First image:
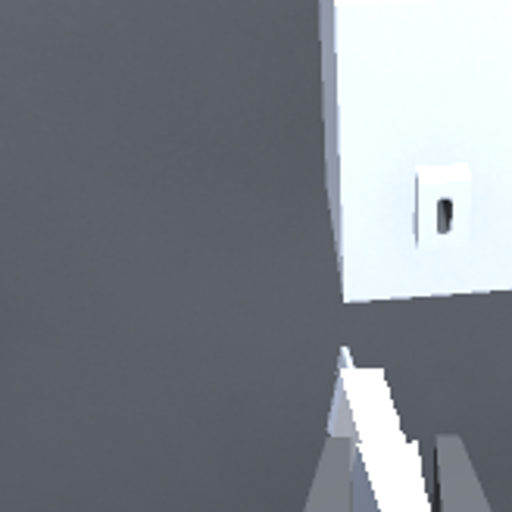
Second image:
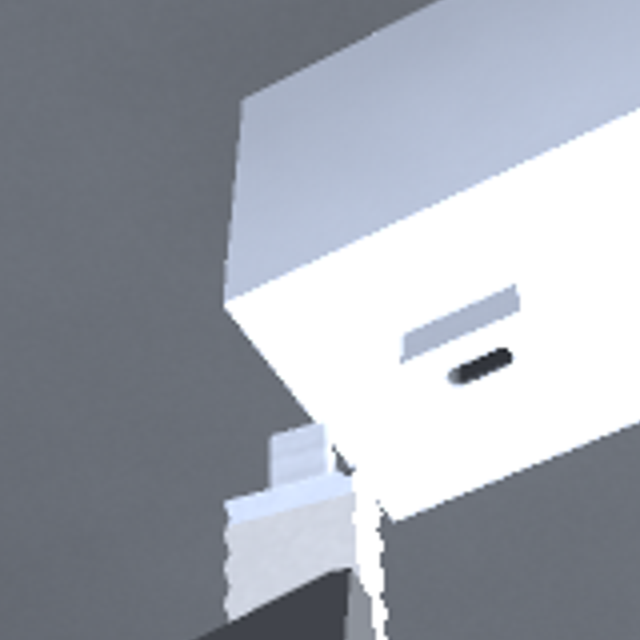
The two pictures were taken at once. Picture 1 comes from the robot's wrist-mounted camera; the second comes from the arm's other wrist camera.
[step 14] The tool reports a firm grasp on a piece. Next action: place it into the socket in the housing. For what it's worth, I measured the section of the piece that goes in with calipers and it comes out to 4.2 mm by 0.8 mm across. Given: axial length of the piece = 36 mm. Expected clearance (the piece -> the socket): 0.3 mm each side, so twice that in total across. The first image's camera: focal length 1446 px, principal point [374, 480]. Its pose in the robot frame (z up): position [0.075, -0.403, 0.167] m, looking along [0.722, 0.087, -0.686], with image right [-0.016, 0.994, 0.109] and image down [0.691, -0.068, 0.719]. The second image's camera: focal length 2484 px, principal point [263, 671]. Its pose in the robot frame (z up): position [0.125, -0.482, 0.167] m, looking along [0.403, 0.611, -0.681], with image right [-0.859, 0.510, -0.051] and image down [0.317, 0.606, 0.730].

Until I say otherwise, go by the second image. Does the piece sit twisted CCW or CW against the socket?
It sits twisted 11° CW.
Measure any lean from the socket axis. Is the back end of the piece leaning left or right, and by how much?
Right, 3°
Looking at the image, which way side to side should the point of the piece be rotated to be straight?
Right
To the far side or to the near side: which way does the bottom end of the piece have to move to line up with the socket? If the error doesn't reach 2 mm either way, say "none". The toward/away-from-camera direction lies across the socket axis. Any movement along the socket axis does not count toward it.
Far side
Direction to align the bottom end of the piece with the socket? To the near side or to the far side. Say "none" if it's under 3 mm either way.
Far side
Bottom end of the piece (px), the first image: [341, 360]
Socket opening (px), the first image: [444, 216]
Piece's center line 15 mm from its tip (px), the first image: [370, 452]
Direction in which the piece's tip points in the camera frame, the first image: [-0.22, -0.70, 0.68]
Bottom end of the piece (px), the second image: [300, 432]
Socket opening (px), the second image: [480, 367]
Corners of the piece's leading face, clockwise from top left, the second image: [268, 436], [328, 419], [333, 427], [272, 444]
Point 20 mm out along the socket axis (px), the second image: [482, 562]
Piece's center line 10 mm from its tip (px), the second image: [303, 549]
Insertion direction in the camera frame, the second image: [0.05, -0.73, 0.68]
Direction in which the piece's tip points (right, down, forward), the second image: [-0.01, -0.79, 0.61]
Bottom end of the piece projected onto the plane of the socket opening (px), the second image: [310, 263]
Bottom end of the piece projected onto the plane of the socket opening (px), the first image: [328, 263]
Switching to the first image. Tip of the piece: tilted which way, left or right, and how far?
6° to the left
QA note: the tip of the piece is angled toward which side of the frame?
Left
